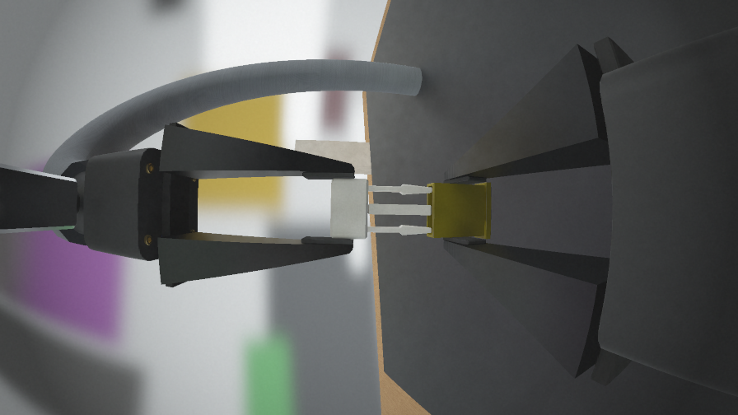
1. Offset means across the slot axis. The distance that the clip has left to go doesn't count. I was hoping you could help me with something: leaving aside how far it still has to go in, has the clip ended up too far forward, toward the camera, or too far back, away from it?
forward
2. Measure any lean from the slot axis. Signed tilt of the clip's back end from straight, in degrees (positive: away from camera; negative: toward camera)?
+9°
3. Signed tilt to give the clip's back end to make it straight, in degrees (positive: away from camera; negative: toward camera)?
-9°
